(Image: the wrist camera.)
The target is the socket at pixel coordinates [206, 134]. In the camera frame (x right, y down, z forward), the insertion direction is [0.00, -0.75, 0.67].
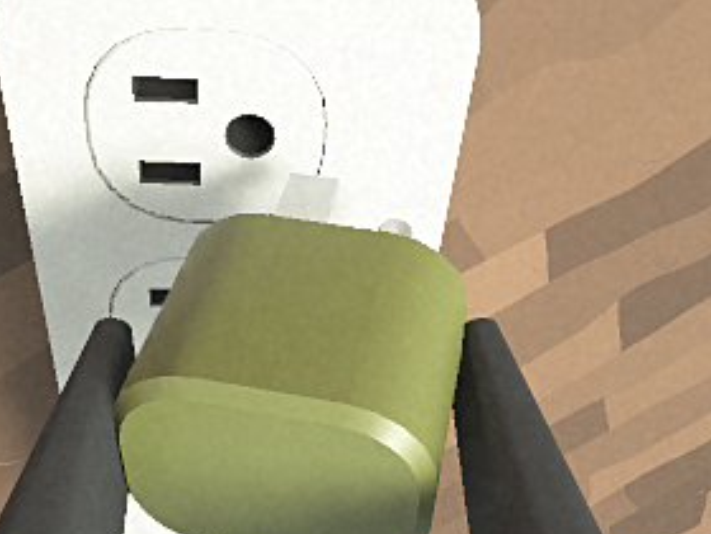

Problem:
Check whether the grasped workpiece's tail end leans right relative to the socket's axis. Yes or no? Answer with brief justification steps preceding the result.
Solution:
Tip at [352, 224]
30 mm back along its center line: [301, 382]
If it were straight, that would be at [362, 391]
The difference has a component of 60.8 px left
At about 8.88 px/mm, that's 60.8 / 8.88 = 6.8 mm
Its tail end leans asin(6.8 / 30) = 13° that way, so its tip points right
=> No
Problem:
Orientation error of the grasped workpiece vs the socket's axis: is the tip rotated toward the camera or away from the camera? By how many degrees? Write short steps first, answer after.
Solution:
If it were straight, the grasped workpiece would be seen about 38° from end-on
It's seen about 38° from end-on
Its tail end leans 38 - 38 = 0°
=> 0 degrees
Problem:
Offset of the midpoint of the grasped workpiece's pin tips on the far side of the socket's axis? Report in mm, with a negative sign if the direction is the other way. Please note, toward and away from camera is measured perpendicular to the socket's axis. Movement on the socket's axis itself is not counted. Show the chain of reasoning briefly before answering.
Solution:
Tip at [352, 224], socket at [206, 134]
Gap along the axis ≈ 9.7 mm
Pushed straight in, it lands at [349, 181]
Its miss has a component of 42.4 px away from the camera
Scale that way ≈ 6.25 px/mm
Offset = 42.4 / 6.25 = 6.8 mm
=> +6.8
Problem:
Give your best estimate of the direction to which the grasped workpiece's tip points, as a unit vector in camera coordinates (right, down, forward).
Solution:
[0.23, -0.71, 0.66]
